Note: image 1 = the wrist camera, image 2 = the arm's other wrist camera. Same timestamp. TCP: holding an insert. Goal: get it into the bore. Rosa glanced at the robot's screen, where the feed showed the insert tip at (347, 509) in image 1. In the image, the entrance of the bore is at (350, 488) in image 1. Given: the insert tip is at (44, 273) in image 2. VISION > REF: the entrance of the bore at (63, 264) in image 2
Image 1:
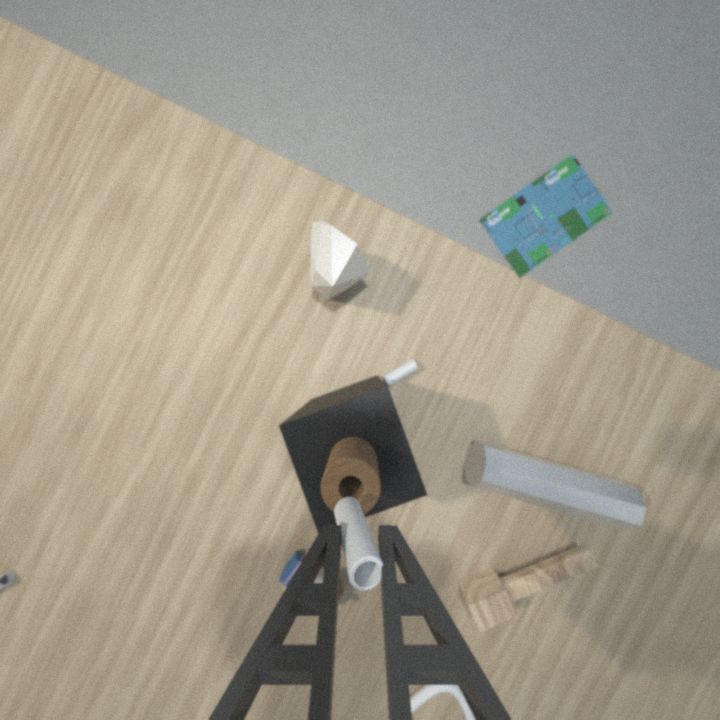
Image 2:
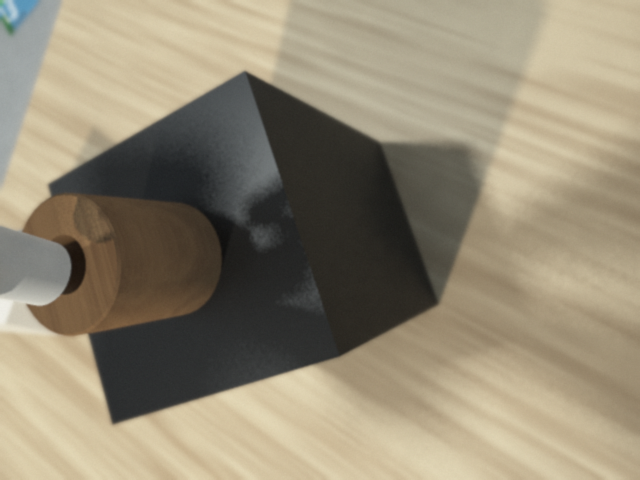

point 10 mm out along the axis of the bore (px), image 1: (349, 503)
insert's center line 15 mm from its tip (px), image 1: (357, 543)
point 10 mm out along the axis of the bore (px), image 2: (1, 267)
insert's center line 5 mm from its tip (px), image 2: (14, 265)
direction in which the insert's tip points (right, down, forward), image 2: [0.33, 0.24, 0.91]
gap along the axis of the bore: 6.6 mm
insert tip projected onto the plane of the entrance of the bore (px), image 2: (83, 270)
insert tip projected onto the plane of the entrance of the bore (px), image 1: (348, 499)
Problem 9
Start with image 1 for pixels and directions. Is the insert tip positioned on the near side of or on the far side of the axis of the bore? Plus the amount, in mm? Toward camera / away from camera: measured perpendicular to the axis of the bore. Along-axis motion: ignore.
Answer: 4.0 mm to the far side
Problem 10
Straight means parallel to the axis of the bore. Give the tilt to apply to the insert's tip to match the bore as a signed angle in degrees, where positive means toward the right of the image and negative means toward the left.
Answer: +14°
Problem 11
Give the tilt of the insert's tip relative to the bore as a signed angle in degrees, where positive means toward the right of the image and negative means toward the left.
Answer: -14°
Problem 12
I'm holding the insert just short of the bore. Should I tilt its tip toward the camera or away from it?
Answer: Away from the camera.
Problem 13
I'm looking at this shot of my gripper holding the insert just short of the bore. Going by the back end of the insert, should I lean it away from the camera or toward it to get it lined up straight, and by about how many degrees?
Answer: Toward the camera, 3°
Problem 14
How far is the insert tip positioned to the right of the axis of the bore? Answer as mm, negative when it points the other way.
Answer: -0.5
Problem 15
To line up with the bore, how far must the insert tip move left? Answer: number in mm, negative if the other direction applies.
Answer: -0.5
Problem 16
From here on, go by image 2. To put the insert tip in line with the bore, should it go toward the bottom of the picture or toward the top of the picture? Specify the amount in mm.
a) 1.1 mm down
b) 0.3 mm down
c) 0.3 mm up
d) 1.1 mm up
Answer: d
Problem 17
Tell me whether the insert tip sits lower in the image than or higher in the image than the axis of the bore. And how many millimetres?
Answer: 1.1 mm lower
